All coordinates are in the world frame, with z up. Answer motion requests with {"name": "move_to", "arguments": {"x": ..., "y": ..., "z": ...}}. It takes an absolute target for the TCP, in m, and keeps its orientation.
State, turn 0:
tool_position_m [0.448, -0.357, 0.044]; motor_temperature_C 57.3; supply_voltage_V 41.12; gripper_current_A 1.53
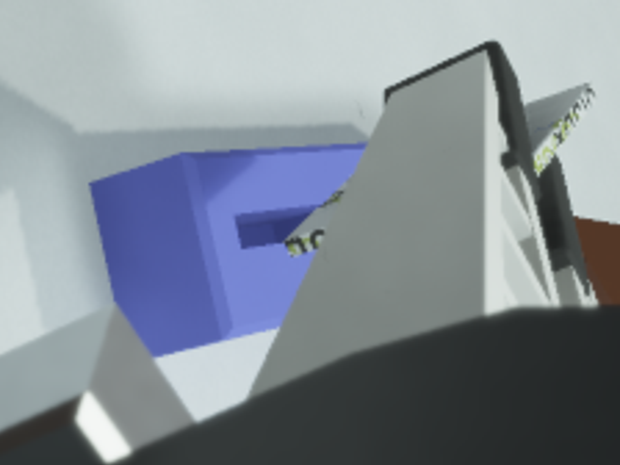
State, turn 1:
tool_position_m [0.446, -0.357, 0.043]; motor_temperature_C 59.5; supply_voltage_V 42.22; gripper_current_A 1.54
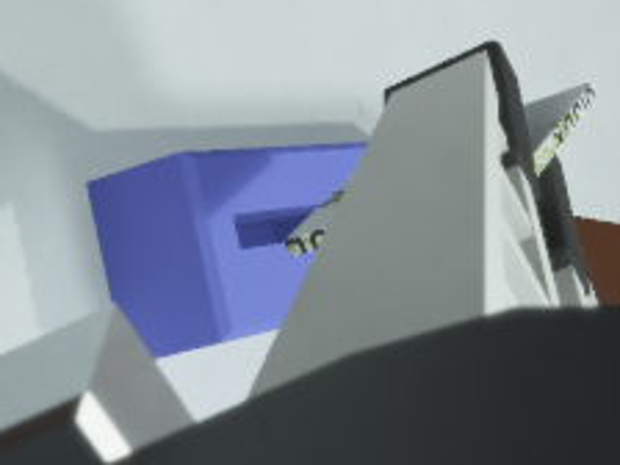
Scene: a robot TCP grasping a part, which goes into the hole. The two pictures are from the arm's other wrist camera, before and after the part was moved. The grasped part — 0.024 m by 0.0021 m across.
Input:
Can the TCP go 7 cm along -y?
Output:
{"name": "move_to", "arguments": {"x": 0.446, "y": -0.427, "z": 0.043}}
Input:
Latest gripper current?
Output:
1.54 A
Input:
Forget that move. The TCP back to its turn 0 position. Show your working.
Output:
Now at [0.446, -0.357, 0.043]
Move by [0.002, 0.000, 0.001]
x: 0.446 + 0.002 = 0.448
y: -0.357 + 0.000 = -0.357
z: 0.043 + 0.001 = 0.044
So: {"name": "move_to", "arguments": {"x": 0.448, "y": -0.357, "z": 0.044}}
